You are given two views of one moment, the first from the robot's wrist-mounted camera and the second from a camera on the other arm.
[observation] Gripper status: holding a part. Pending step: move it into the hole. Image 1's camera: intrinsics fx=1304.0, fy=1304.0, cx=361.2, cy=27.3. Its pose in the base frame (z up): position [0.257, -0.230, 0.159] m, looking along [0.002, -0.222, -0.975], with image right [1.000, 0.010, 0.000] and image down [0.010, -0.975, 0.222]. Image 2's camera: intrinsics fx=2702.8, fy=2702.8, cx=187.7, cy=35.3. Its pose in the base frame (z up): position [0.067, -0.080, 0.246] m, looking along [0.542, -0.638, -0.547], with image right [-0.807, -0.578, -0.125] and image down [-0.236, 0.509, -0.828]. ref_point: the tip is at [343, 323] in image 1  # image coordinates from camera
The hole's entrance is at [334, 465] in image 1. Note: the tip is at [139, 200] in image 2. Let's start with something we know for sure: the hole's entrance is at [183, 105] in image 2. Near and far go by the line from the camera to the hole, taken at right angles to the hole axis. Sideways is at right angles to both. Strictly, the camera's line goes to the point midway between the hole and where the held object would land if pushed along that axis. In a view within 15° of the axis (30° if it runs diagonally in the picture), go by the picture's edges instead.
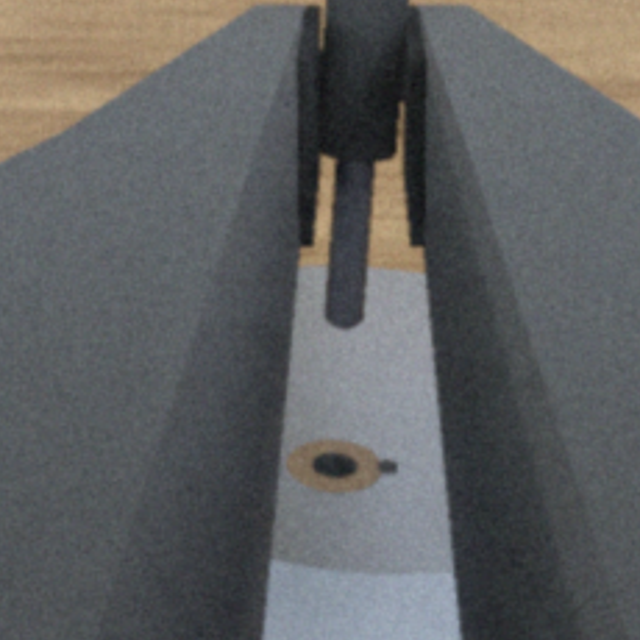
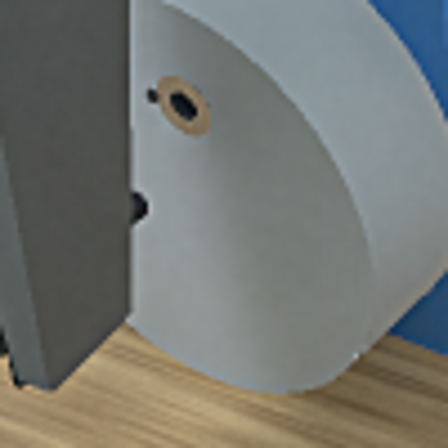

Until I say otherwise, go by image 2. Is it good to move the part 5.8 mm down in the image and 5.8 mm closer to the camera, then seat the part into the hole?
No. That move goes the wrong way. Shift the part 5.8 mm up in the image and 5.8 mm closer to the camera. Then slide it straight in.
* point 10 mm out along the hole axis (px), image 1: [342, 369]
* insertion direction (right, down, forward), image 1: [-0.07, 0.97, 0.22]
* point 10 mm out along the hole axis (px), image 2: [134, 146]
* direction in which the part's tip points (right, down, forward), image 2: [0.63, -0.49, 0.60]
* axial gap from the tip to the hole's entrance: 10.7 mm
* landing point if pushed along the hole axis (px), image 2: [191, 157]
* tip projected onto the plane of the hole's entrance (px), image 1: [336, 421]
